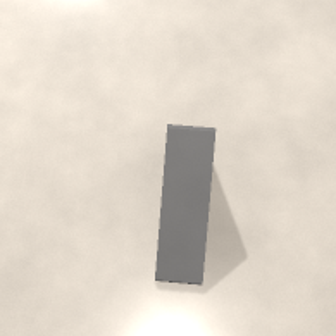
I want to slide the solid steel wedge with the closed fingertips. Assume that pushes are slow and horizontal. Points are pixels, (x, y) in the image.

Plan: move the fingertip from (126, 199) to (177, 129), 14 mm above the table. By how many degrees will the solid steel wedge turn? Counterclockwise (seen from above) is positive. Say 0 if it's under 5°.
-27

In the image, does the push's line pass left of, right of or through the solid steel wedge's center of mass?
Left of it

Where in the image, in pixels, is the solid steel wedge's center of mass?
(186, 190)
